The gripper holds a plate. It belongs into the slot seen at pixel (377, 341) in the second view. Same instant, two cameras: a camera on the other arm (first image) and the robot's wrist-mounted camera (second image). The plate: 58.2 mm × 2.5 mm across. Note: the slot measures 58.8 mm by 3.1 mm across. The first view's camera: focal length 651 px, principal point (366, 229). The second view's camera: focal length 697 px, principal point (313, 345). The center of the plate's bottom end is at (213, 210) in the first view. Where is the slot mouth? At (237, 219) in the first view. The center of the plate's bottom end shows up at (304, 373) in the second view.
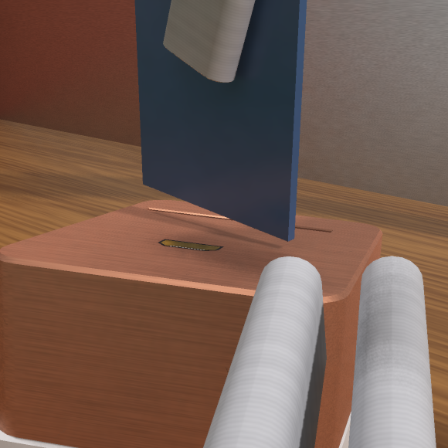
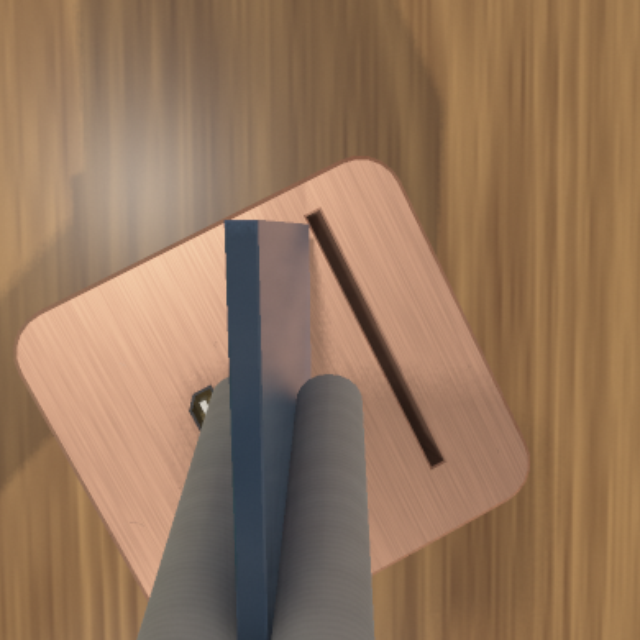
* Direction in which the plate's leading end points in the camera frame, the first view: [-0.09, 0.92, 0.38]
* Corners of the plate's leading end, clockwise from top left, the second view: (295, 224), (309, 224), (312, 513), (300, 513)
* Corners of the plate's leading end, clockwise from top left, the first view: (142, 184), (149, 183), (294, 239), (287, 242)
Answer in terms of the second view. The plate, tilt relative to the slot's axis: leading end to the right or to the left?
Right
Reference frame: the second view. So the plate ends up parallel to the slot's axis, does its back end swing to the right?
Yes
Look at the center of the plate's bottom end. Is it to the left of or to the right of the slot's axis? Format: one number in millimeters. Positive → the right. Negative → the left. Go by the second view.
-16
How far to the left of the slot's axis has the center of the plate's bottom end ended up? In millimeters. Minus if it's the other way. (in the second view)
16
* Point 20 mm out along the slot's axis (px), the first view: (240, 155)
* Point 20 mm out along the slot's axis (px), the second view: (400, 347)
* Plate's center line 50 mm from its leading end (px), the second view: (283, 455)
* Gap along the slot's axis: 6 mm
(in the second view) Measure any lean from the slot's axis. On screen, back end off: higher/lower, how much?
Lower, 6°
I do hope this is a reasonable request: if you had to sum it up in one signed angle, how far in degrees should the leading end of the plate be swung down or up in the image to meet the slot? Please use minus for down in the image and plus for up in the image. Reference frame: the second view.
-6°
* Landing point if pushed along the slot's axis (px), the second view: (301, 371)
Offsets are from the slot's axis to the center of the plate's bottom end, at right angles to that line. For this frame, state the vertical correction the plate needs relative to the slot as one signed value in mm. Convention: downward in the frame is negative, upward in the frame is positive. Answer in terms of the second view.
+6 mm
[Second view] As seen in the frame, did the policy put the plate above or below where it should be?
Below
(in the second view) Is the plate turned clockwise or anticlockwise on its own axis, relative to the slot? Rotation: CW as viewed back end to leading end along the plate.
Clockwise
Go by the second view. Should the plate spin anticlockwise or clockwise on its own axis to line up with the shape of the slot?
Anticlockwise
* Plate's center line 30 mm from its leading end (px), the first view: (213, 104)
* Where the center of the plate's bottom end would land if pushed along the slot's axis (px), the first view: (212, 229)
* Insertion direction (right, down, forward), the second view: [-0.12, -0.06, 0.99]
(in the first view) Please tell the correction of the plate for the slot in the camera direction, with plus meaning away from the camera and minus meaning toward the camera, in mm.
+15 mm
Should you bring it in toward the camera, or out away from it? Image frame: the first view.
Out away from it
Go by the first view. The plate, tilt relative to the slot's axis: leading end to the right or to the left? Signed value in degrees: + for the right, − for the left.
2
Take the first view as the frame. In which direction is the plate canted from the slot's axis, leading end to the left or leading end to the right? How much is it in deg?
Right, 2 degrees
